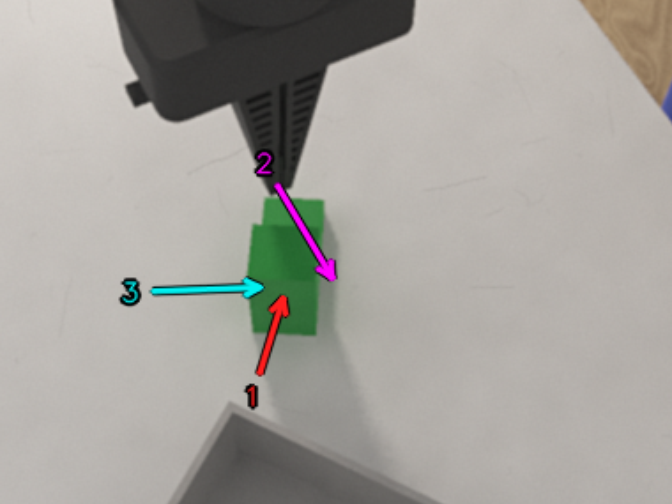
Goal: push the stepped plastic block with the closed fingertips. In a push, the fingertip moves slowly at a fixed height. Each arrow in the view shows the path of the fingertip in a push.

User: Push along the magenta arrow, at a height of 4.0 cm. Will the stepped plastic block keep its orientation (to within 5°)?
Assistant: No.
